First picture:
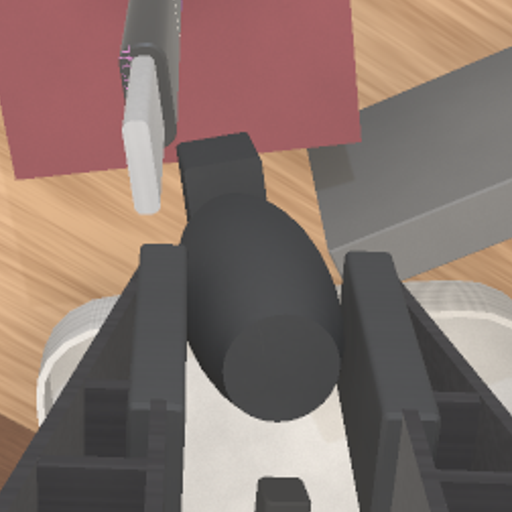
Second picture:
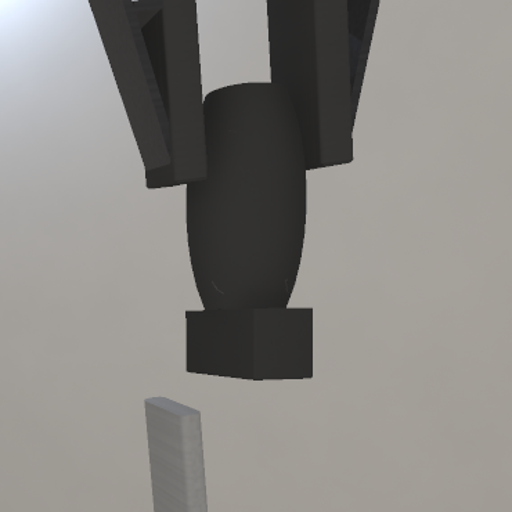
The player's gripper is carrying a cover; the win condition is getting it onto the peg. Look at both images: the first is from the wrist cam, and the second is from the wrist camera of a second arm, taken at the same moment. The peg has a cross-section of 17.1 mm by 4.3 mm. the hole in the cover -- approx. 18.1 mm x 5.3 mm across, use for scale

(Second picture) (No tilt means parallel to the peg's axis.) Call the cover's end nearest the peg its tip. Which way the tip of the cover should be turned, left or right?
It should be turned to the right.
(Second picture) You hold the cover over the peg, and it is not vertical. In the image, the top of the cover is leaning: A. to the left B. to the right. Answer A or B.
B
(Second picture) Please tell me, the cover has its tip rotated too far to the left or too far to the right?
Too far to the left.
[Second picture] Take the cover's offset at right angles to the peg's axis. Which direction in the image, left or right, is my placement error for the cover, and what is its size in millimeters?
Right, 14 mm
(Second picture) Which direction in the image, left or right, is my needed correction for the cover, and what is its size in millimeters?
Left, 14 mm
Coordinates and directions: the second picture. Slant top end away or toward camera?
toward
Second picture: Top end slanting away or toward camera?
away
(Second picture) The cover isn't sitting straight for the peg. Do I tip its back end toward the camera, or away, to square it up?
Toward
